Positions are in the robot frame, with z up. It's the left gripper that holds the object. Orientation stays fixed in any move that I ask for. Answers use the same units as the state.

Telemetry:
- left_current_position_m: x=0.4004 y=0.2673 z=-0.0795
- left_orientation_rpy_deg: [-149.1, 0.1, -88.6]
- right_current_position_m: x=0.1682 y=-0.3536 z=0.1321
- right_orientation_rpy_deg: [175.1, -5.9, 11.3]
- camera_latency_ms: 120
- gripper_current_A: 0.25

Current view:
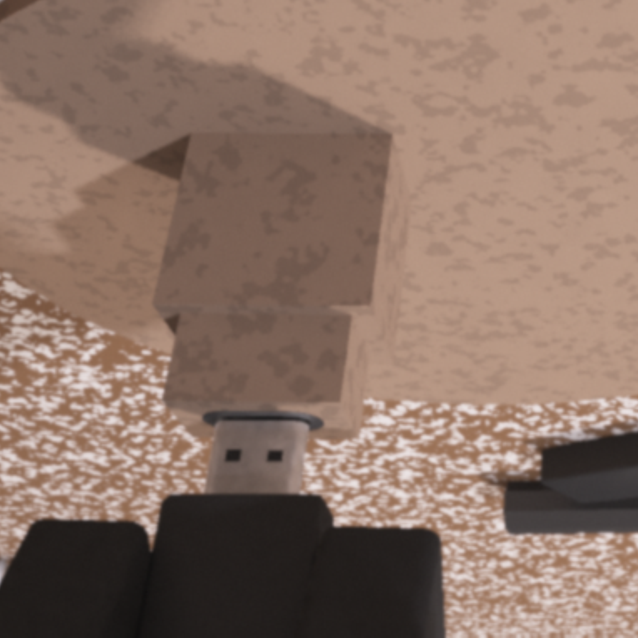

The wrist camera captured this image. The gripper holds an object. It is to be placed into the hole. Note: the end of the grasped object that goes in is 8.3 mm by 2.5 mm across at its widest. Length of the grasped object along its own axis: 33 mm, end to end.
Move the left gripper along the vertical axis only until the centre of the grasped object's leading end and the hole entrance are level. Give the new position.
x=0.4004 y=0.2673 z=-0.0797
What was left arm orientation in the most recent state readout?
[-149.1, 0.1, -88.6]
